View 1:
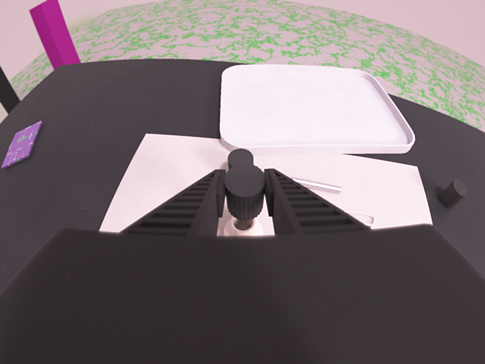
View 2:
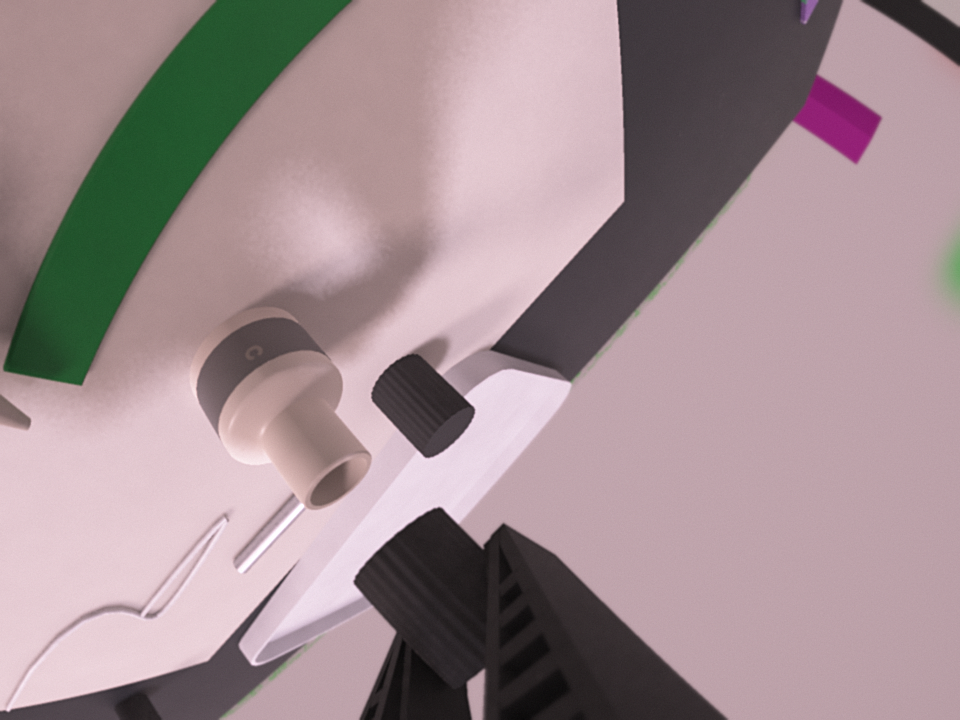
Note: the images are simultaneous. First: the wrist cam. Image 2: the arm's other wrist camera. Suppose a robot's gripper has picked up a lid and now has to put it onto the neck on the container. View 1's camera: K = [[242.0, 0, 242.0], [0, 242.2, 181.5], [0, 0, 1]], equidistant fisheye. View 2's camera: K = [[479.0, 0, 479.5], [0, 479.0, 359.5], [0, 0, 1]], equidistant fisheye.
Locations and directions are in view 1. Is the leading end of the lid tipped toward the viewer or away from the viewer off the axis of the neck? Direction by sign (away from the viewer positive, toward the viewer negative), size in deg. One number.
-1.2

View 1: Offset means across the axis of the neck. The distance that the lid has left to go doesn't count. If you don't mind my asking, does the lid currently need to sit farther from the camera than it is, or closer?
closer

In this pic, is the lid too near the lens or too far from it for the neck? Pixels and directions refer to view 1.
Too far

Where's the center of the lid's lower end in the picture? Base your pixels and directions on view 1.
[245, 204]

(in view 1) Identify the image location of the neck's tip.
[243, 221]

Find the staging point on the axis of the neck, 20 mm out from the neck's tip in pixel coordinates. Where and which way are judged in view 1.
[242, 206]

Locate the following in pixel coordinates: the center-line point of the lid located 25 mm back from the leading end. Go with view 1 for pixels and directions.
[245, 180]

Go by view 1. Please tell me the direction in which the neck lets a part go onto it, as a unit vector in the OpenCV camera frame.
[0.02, 0.57, 0.82]

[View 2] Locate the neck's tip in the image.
[339, 482]

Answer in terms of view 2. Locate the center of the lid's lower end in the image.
[398, 546]

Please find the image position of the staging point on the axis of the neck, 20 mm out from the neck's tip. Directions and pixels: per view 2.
[407, 562]

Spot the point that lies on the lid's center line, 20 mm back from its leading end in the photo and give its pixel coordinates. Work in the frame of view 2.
[473, 624]

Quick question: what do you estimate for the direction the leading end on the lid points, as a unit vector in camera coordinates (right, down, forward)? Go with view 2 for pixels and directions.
[-0.70, -0.63, 0.34]

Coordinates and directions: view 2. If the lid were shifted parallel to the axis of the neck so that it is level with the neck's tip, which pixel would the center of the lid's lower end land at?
[346, 486]

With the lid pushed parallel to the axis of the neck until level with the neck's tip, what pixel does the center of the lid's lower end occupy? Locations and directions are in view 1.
[245, 216]

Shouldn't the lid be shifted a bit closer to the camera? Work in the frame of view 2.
Yes

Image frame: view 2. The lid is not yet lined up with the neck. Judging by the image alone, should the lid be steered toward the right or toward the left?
Toward the left

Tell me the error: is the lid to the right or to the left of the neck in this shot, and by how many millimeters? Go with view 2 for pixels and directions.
To the right, 0.7 millimeters
